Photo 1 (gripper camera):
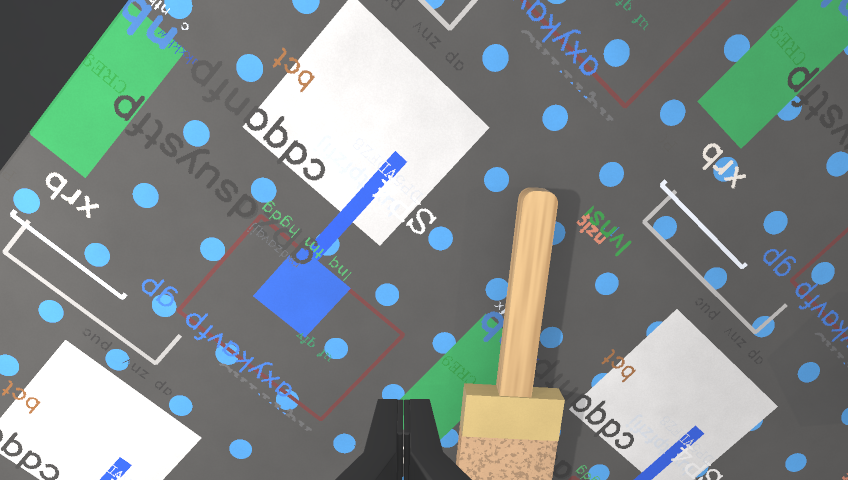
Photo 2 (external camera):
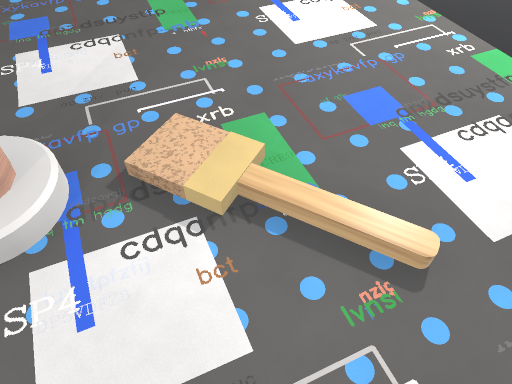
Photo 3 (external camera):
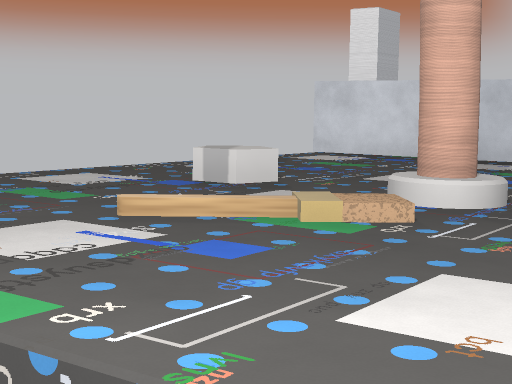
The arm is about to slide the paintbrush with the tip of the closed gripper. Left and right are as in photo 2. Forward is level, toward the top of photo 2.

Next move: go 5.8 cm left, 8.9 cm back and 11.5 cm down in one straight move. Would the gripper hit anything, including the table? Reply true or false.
false
